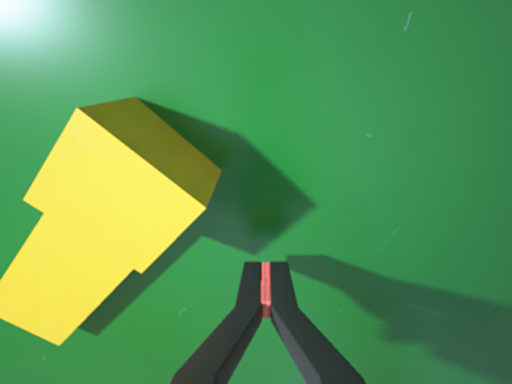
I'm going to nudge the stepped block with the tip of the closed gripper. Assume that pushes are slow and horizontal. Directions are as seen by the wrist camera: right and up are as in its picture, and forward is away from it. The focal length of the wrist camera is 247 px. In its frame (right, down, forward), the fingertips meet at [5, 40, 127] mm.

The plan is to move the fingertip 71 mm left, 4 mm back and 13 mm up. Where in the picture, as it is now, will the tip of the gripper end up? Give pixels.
[124, 245]

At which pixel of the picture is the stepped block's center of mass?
[98, 233]

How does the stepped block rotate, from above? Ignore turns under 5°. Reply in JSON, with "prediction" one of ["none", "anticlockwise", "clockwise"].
{"prediction": "none"}
